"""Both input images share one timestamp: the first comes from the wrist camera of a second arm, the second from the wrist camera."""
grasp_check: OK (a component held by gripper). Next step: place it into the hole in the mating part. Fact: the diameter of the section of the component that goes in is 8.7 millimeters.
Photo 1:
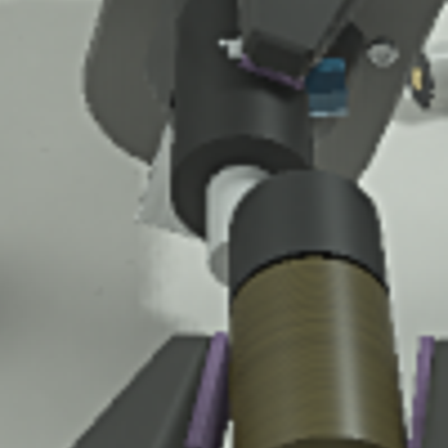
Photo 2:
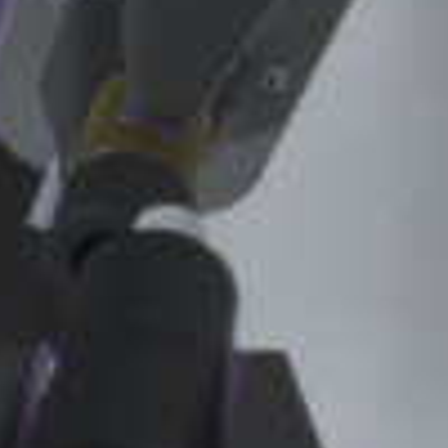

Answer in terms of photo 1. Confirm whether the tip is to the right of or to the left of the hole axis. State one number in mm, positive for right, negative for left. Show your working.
Tip at (244, 264), hole at (305, 226)
Gap along the axis ≈ 0.2 mm
Pushed straight in, it lands at (244, 265)
Its miss has a component of 62.1 px left
Scale that way ≈ 8.7 px/mm
Offset = 62.1 / 8.7 = 7.1 mm
So: -7.1
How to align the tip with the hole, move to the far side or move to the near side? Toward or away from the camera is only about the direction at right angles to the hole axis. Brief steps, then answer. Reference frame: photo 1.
Photo 1: tip at (244, 264), hole at (305, 226)
Photo 2: tip at (170, 235), hole at (110, 268)
Let g be the gap along the axis, d the offset away from photo 1's camera, and s the offset to the right in photo 1
s ≈ -7.1 mm
In photo 1 it looks -3.9 mm out along the axis: 0.64 g - 0.77 d - 0.03 s = -3.9
In photo 2 it looks 5.8 mm across the axis (right is positive): 1.0 d - 0.04 s = 5.8
Solving: g = 0.2 mm, d = 5.5 mm
So: near side
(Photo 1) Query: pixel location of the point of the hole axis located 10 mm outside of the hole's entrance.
(301, 173)
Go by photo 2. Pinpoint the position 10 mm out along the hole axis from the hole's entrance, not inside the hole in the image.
(98, 315)
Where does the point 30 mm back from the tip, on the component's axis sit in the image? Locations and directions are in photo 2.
(138, 389)
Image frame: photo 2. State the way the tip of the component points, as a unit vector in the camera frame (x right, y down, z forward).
[0.02, -0.53, 0.85]
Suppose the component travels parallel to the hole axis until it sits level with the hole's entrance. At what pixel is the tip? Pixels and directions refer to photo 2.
(171, 234)
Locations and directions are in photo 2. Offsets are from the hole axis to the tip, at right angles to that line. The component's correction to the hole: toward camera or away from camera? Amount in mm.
Away from camera, 6.7 mm.
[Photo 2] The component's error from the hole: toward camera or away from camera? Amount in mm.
Toward camera, 6.7 mm.
